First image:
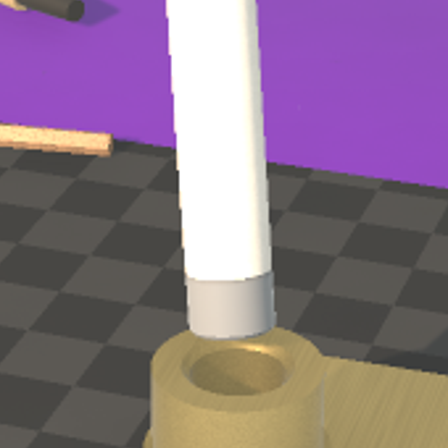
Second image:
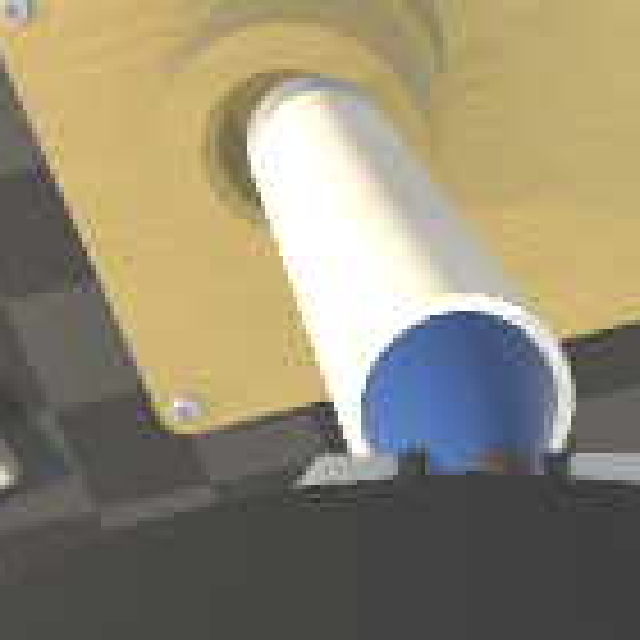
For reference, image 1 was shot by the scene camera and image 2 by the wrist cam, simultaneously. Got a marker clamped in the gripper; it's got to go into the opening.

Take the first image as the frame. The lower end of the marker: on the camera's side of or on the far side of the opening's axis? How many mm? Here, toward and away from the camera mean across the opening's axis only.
Far side, 6 mm

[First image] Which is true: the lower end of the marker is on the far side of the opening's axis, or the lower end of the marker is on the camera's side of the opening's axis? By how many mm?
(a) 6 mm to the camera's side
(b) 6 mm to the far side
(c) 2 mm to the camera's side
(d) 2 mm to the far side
b

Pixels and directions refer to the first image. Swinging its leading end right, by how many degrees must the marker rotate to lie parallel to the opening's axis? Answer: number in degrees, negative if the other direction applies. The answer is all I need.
-4

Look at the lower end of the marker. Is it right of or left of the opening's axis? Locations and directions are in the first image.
Left

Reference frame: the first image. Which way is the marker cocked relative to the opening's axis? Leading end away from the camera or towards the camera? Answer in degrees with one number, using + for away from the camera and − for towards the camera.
-15
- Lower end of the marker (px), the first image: [232, 329]
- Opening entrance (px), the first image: [238, 365]
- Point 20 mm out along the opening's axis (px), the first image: [238, 286]
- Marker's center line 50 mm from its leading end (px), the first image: [218, 107]
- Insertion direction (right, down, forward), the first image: [0.00, 0.89, 0.46]
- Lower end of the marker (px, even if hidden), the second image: [316, 143]
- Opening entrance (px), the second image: [292, 154]
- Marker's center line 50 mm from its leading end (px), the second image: [361, 225]
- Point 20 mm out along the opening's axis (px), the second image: [279, 214]
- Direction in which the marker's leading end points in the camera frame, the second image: [-0.19, -0.34, 0.92]
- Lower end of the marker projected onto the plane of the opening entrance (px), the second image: [319, 127]
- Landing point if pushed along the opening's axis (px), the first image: [232, 352]

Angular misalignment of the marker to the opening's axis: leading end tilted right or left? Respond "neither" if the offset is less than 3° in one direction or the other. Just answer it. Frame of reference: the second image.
Left

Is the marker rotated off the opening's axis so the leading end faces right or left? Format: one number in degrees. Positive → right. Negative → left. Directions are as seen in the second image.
-7

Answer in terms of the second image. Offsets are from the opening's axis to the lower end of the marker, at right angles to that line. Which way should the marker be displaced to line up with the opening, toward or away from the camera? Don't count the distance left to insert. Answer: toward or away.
away
